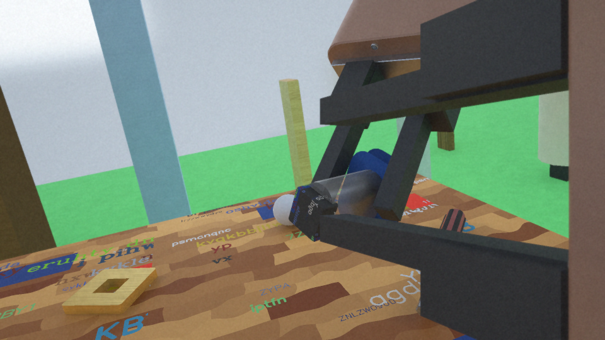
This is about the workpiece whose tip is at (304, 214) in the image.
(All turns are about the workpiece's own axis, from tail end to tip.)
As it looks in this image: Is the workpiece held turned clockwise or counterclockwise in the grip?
Clockwise

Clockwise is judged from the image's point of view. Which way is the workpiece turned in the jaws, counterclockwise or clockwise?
Clockwise

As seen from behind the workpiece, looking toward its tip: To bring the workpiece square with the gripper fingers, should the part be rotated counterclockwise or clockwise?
Clockwise

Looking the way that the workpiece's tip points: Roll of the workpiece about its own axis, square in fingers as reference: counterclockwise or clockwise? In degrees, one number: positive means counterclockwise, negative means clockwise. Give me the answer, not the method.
22.7
